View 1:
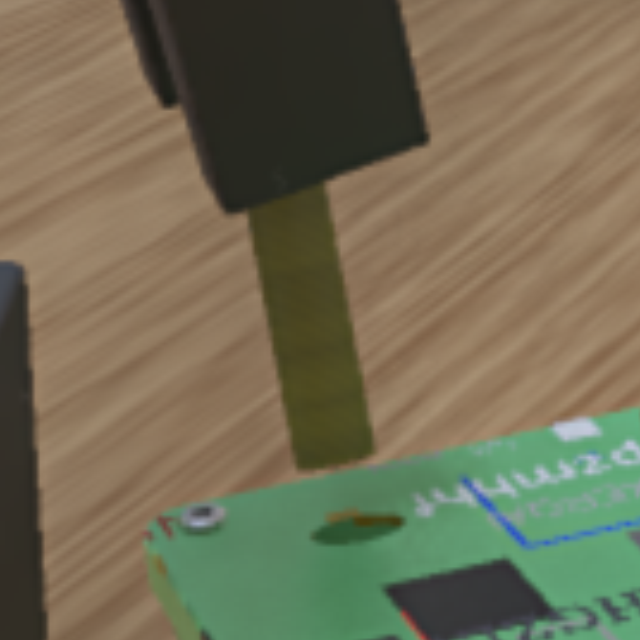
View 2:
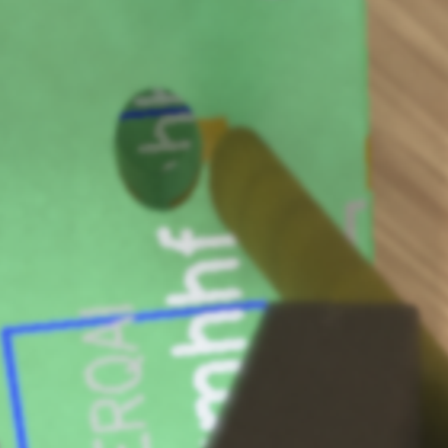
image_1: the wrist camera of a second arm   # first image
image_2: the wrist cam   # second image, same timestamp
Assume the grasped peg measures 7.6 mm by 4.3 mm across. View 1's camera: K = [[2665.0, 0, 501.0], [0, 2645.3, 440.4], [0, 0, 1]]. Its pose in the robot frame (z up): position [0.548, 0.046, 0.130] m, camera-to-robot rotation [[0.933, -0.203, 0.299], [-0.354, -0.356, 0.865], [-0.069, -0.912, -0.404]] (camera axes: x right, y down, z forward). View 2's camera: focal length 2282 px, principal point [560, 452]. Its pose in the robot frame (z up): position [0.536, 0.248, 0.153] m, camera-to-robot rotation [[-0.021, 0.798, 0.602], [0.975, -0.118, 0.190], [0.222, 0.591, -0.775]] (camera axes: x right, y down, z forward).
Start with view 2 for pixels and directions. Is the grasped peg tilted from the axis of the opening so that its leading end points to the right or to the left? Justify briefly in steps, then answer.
Leading end at [241, 180]
20 mm back along its center line: [377, 345]
If it were straight, that would be at [283, 367]
The difference has a component of 96.3 px to the right
At about 18.74 px/mm, that's 96.3 / 18.74 = 5.1 mm
Its rear end leans asin(5.1 / 20) = 15° that way, so its leading end points to the left
So: left
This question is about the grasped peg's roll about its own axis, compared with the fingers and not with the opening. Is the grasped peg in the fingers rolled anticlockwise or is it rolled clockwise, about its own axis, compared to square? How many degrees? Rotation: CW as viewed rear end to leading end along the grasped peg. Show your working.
Across its leading end, its midline runs from [207, 190] to [274, 170]
Square in the fingers, that would run from [207, 187] to [274, 172]
So it's rolled about 4° anticlockwise
So: anticlockwise, 4°
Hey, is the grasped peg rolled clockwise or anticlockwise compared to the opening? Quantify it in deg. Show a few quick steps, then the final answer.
Across its leading end, its midline runs from [207, 190] to [274, 170]
Matched to the opening, that would run from [207, 188] to [274, 172]
So it's rolled about 4° anticlockwise
So: anticlockwise, 4°
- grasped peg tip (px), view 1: [336, 462]
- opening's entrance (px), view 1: [358, 529]
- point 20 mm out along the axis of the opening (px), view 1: [337, 321]
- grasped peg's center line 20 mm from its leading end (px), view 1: [295, 244]
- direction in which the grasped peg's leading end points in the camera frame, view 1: [0.17, 0.97, 0.17]
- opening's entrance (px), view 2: [159, 150]
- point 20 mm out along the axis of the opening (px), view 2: [190, 330]
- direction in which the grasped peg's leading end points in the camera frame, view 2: [-0.47, -0.53, 0.71]
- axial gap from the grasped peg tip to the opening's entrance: 4.8 mm
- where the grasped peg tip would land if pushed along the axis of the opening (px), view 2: [232, 141]
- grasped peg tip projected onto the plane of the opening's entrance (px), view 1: [341, 510]
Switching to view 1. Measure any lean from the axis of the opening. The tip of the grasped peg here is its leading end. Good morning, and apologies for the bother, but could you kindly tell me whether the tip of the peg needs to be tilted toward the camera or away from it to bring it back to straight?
Away
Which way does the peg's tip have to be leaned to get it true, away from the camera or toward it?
Away
